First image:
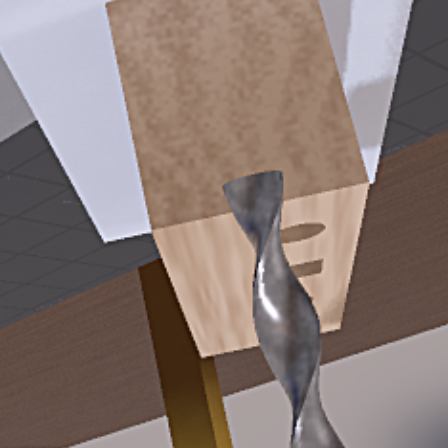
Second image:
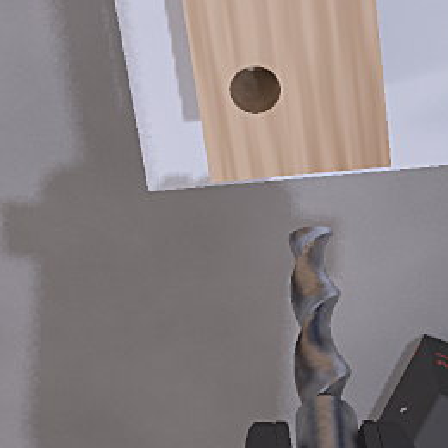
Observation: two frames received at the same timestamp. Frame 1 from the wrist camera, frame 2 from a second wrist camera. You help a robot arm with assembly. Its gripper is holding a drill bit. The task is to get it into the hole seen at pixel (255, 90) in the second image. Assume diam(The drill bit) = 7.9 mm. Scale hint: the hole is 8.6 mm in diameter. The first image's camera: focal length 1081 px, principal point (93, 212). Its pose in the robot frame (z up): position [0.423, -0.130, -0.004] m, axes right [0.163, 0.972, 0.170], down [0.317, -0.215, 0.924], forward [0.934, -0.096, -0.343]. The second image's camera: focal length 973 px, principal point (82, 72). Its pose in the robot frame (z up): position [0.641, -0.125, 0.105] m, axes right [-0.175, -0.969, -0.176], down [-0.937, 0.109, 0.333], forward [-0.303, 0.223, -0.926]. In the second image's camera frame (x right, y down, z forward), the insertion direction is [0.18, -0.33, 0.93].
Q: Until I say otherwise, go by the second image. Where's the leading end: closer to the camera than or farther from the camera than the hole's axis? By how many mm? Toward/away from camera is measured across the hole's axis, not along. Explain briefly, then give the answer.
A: The second image: leading end at (310, 235), hole at (255, 90)
The first image: leading end at (251, 179), hole at (297, 233)
Let g be the gap along the axis, d the offset away from the second image's camera, and s the offset to the right in the second image
s ≈ 8.6 mm
In the second image it looks 25.3 mm out along the axis: 0.35 g + 0.93 d - 0.07 s = 25.3
In the first image it looks -8.1 mm out along the axis: 0.96 g - 0.28 d - 0.05 s = -8.1
Solving: g = 0.1 mm, d = 27.8 mm
=> Farther, 27.8 mm
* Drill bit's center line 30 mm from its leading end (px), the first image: (307, 409)
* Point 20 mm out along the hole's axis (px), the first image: (329, 360)
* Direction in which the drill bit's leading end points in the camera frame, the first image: [-0.17, -0.92, 0.34]
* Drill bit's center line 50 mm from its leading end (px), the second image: (326, 424)
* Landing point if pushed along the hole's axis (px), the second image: (310, 235)
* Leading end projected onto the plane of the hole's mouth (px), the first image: (251, 178)
